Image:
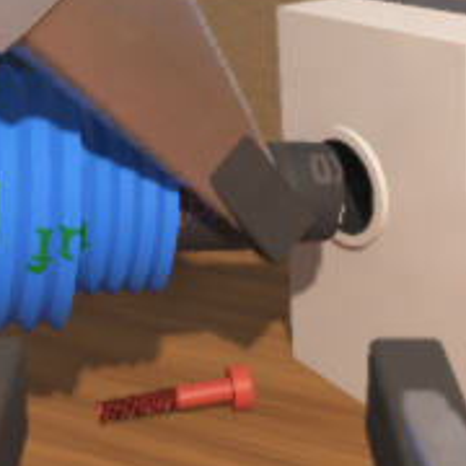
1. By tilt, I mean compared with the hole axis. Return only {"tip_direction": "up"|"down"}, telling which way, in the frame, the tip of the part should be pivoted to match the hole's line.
{"tip_direction": "up"}

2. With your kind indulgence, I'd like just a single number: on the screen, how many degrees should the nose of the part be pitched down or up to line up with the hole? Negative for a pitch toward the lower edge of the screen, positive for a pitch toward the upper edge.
+14°

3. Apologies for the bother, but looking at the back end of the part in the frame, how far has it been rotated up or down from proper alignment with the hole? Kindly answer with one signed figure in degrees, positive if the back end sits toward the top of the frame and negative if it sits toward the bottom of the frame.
+14°

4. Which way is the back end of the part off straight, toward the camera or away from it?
Away from the camera, by 10°.

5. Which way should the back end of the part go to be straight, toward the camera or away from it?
Toward the camera, by 10°.

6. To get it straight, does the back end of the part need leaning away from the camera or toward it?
Toward the camera

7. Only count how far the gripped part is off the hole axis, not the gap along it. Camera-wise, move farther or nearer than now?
Farther

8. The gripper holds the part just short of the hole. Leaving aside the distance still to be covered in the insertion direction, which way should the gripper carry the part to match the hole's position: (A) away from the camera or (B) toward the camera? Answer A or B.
A

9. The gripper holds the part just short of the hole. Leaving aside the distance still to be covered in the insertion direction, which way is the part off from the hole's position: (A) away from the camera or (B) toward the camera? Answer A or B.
B
